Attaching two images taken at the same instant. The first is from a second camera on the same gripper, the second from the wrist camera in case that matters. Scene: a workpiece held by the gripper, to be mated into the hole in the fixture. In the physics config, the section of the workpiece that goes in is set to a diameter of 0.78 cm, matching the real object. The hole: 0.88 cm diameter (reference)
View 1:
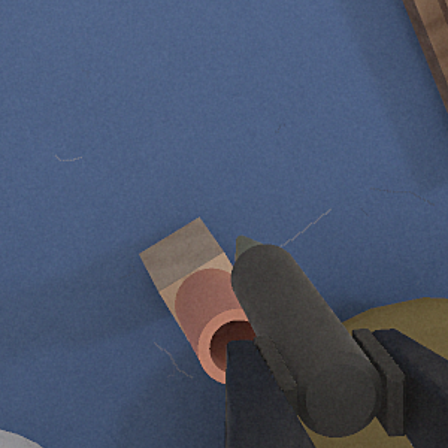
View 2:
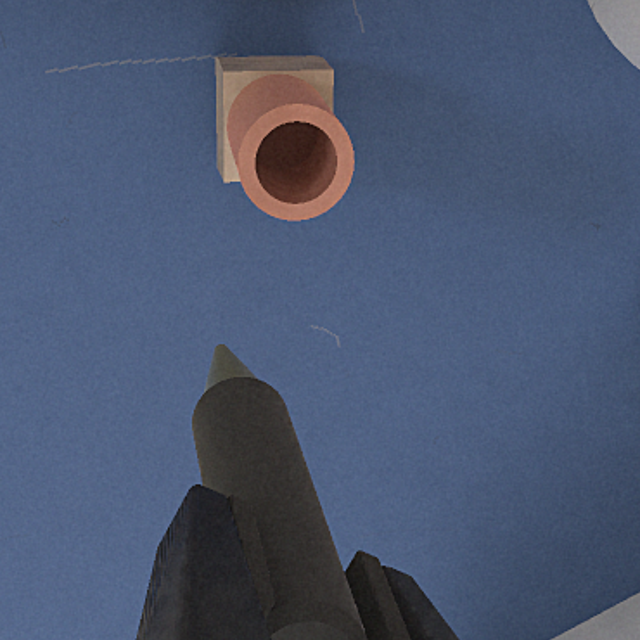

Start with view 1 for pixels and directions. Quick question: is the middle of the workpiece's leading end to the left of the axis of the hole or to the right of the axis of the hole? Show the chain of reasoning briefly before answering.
Tip at (241,240), hole at (237,347)
Gap along the axis ≈ 9.4 mm
Pushed straight in, it lands at (228,224)
Its miss has a component of 9.5 px left
Scale that way ≈ 6.34 px/mm
Offset = 9.5 / 6.34 = 1.5 mm
=> left
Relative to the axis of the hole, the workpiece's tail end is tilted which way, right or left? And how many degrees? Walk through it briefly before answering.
Tip at (241,240)
50 mm back along its center line: (312,353)
If it were straight, that would be at (335,356)
The difference has a component of 23.0 px left
At about 8.88 px/mm, that's 23.0 / 8.88 = 2.6 mm
Its tail end leans asin(2.6 / 50) = 3° that way, so its tip points right
=> left, 3 degrees
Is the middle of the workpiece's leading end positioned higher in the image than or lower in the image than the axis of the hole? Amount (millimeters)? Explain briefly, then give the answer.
Tip at (241,240), hole at (237,347)
Gap along the axis ≈ 9.4 mm
Pushed straight in, it lands at (228,224)
Its miss has a component of 122.8 px toward the top of the picture
Scale that way ≈ 6.23 px/mm
Offset = 122.8 / 6.23 = 19.7 mm
=> higher, 19.7 mm
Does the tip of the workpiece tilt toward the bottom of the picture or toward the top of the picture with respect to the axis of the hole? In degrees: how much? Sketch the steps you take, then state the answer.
Tip at (241,240)
50 mm back along its center line: (312,353)
If it were straight, that would be at (335,356)
The difference has a component of 3.8 px toward the top of the picture
At about 8.74 px/mm, that's 3.8 / 8.74 = 0.4 mm
Its tail end leans asin(0.4 / 50) = 0° that way
=> 0 degrees
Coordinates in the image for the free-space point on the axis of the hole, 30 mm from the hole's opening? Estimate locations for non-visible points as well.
(282,421)
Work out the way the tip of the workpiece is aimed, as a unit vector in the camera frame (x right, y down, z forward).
[-0.10, -0.16, 0.98]
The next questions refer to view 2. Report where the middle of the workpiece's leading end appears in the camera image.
(221,350)
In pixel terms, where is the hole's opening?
(296,163)
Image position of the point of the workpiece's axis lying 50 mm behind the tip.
(280,574)
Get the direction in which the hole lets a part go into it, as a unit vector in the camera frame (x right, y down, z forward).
[-0.05, -0.37, 0.93]
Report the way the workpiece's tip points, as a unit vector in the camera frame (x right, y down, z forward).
[-0.09, -0.40, 0.91]
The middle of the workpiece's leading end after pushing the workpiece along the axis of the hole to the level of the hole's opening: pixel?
(217,325)
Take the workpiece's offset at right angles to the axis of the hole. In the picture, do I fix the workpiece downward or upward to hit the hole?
Fix it upward in the picture.
